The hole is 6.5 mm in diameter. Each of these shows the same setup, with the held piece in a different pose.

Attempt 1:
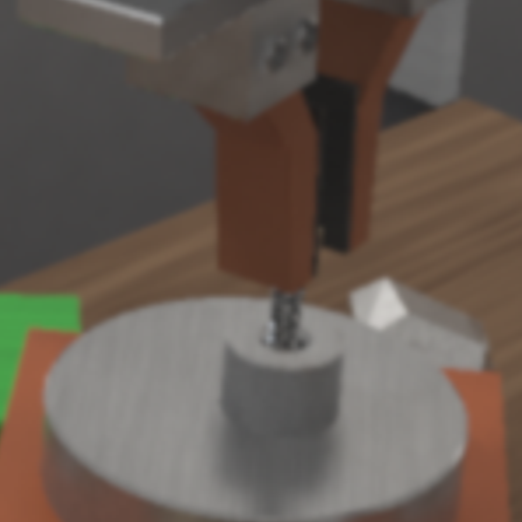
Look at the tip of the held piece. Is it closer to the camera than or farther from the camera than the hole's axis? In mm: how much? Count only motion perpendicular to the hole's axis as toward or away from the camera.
7.0 mm closer

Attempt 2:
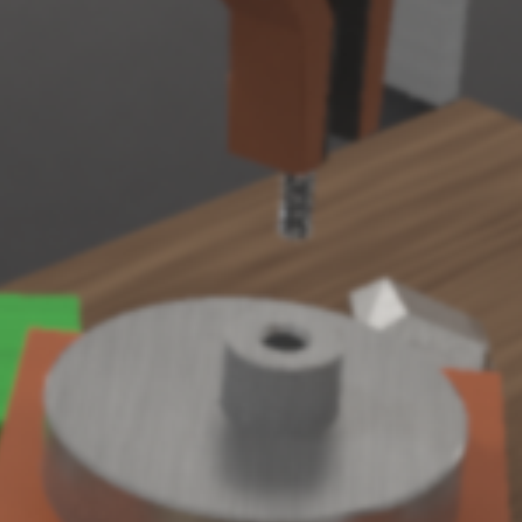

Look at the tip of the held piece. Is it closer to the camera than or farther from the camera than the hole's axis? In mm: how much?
0.1 mm farther

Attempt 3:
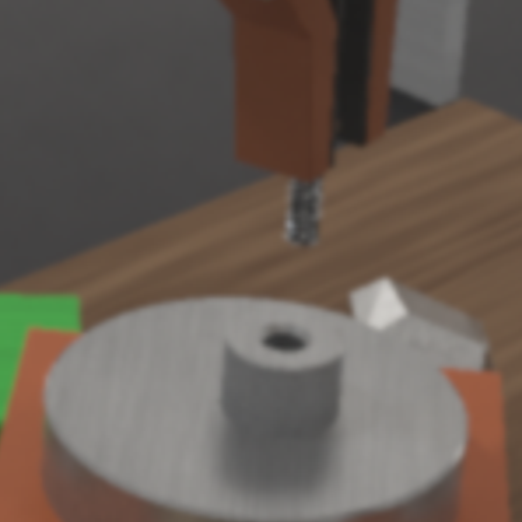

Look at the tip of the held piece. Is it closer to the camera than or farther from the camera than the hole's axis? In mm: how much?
0.4 mm farther
